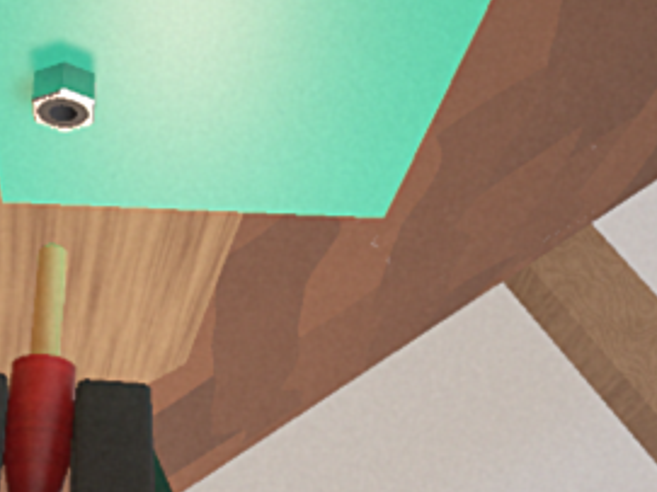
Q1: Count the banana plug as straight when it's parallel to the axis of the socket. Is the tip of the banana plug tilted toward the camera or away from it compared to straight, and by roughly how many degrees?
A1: Away from the camera, 3°
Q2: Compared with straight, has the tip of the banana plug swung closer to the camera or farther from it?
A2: farther
